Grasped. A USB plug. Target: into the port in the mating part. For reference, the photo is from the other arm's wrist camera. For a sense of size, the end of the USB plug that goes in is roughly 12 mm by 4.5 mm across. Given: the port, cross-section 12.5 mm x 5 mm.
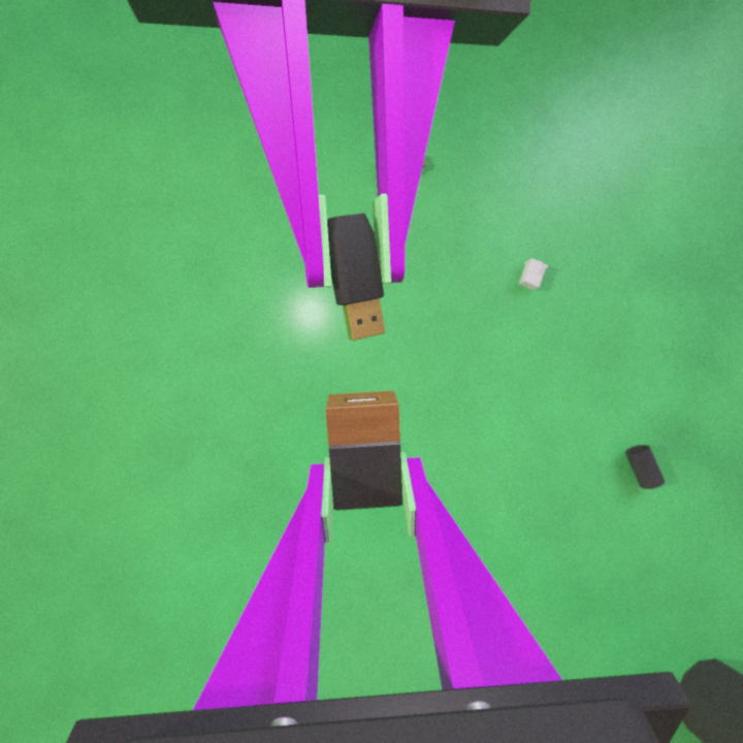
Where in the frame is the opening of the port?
[361, 398]
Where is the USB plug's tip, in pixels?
[367, 336]
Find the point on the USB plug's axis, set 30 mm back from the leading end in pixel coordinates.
[351, 245]
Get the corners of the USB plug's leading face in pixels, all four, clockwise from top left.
[348, 340], [379, 332], [385, 333], [353, 341]
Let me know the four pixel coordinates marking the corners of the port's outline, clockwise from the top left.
[343, 397], [379, 395], [380, 399], [343, 401]
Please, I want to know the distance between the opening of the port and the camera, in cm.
14.6 cm
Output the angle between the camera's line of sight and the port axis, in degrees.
73°
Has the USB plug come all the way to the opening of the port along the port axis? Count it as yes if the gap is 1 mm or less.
No
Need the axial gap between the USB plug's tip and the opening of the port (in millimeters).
20.8 mm
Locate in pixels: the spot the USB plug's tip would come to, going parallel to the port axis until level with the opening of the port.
[370, 395]
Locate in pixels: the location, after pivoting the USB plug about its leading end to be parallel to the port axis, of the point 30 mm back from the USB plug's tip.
[362, 244]
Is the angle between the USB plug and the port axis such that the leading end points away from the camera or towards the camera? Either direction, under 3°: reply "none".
none
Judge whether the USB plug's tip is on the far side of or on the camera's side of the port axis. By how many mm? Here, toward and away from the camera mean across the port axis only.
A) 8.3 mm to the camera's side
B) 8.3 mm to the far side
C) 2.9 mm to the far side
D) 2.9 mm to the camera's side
C
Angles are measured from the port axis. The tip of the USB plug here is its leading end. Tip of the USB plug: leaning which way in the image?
Right
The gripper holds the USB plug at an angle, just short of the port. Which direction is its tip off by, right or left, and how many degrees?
Right, 7 degrees
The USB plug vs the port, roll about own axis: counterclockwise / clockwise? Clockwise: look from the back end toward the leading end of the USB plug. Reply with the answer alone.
Counterclockwise
